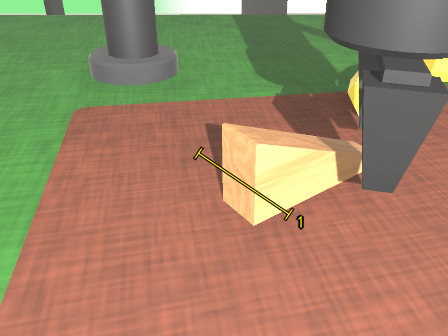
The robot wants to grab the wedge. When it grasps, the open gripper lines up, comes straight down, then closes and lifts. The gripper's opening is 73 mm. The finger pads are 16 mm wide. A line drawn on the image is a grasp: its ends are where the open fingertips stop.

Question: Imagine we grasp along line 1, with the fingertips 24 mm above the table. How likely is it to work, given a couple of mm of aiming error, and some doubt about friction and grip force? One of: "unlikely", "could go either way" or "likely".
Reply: likely
